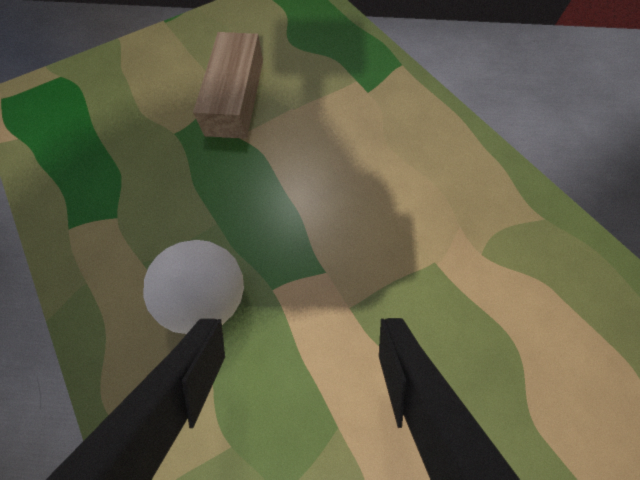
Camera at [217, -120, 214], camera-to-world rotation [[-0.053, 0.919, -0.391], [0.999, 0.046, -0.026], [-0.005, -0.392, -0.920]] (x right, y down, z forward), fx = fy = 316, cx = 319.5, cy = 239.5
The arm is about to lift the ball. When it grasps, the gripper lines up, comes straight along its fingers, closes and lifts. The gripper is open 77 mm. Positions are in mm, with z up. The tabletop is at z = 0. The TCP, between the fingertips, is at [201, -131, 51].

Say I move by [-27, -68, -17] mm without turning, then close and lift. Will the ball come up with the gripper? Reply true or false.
true
